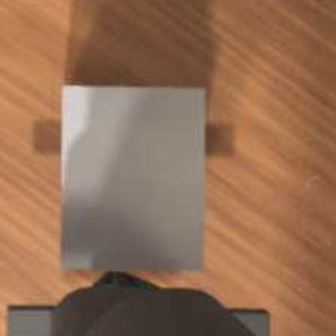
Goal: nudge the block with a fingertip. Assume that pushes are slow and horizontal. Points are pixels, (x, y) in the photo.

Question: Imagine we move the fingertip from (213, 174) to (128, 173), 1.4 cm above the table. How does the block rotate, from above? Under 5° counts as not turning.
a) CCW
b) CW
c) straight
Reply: c
